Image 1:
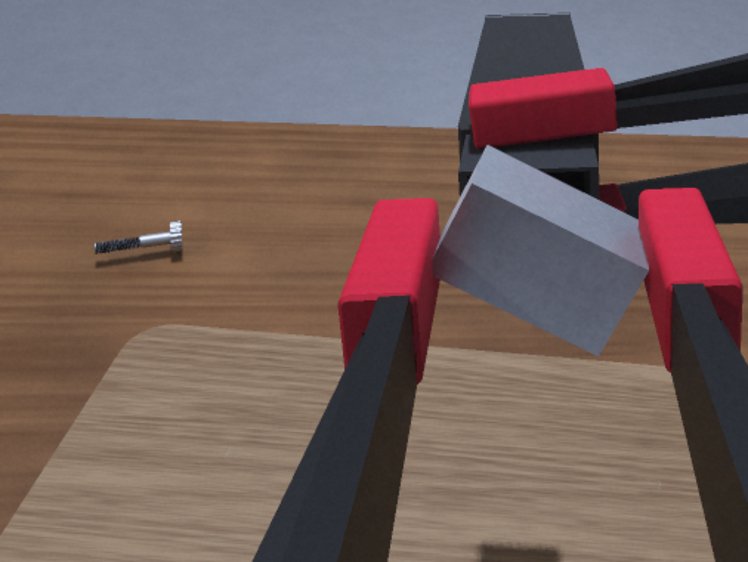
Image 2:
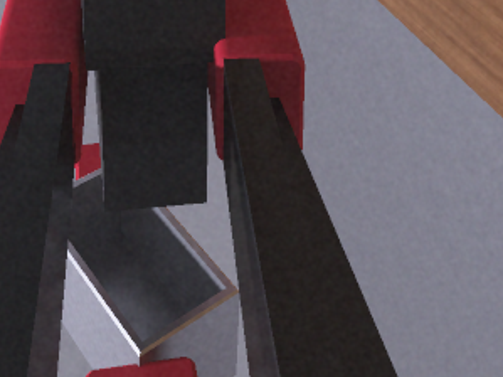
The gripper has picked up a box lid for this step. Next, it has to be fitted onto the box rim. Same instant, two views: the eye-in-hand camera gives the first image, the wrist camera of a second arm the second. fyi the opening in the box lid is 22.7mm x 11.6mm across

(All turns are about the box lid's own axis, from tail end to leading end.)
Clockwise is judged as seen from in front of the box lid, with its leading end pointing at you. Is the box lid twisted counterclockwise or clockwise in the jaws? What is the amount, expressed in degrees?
28° counterclockwise

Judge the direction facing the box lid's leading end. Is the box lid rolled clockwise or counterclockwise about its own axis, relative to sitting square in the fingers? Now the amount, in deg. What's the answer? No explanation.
28° counterclockwise

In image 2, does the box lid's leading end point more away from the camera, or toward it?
Toward
